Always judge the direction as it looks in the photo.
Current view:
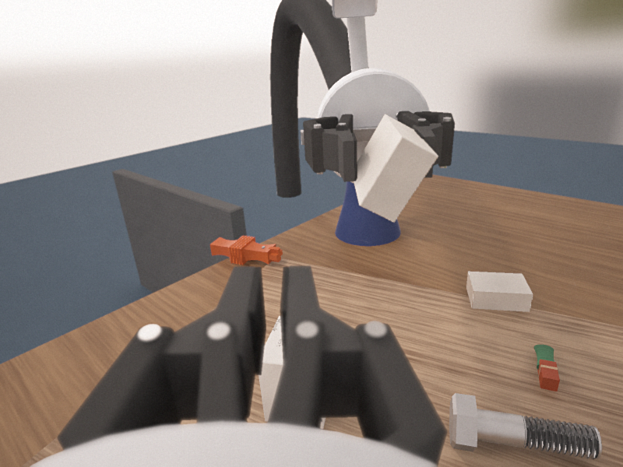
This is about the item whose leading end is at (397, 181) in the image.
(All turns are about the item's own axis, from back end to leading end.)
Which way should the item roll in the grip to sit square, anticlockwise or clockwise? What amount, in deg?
Anticlockwise, 30.4 deg
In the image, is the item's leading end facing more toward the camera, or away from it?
Toward
